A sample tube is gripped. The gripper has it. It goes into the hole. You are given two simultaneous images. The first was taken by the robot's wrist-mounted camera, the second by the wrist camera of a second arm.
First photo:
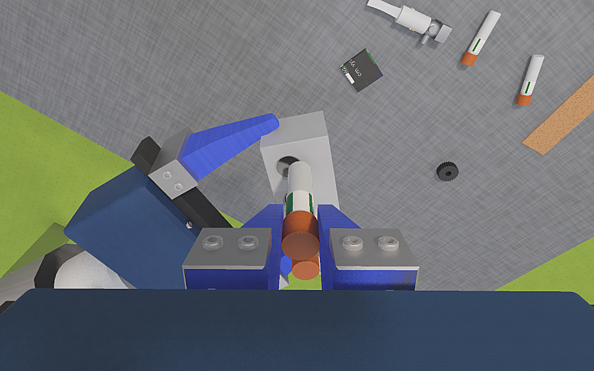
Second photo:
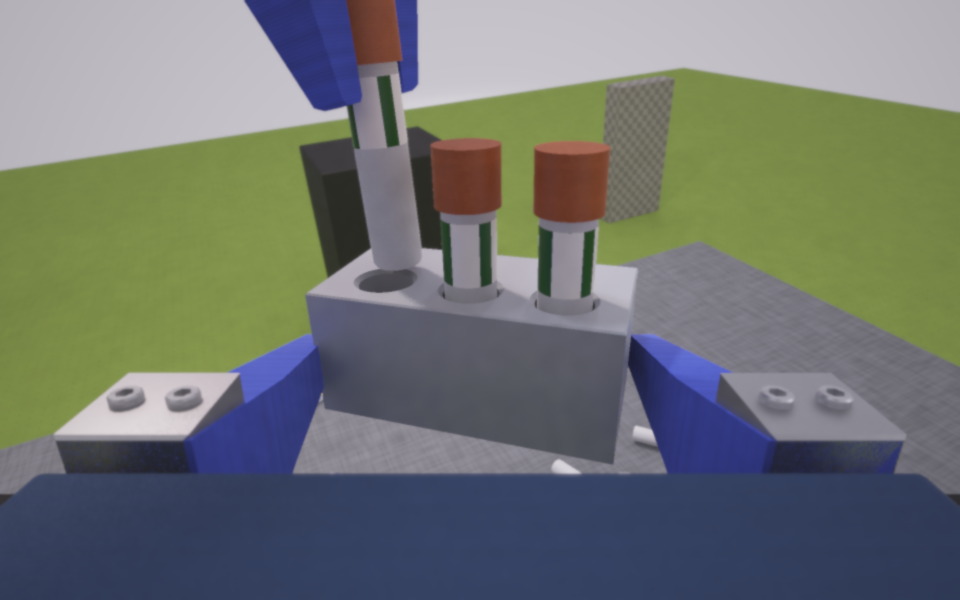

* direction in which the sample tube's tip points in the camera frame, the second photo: [0.08, 0.90, 0.42]
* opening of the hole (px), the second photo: (385, 279)
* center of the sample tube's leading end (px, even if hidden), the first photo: (299, 170)
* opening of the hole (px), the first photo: (288, 168)
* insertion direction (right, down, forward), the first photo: [-0.03, -0.57, 0.82]
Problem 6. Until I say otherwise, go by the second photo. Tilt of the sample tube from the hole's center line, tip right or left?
right
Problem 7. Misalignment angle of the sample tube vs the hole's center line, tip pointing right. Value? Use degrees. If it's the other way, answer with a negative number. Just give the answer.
3
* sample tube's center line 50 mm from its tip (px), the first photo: (300, 238)
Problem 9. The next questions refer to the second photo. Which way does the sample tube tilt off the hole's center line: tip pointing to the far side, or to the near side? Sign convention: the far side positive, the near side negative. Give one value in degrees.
-1
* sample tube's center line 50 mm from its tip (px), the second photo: (361, 20)
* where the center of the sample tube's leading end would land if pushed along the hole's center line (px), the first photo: (299, 168)
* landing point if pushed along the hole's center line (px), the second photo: (399, 271)
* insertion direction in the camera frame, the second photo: [0.02, 0.90, 0.43]
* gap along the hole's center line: 2.3 mm
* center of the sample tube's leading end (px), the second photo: (398, 262)
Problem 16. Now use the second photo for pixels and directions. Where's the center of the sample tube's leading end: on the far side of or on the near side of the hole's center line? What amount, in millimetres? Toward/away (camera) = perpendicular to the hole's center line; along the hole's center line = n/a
far side, 4.2 mm
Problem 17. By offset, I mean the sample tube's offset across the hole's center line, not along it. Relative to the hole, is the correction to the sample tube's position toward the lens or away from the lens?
Toward the lens
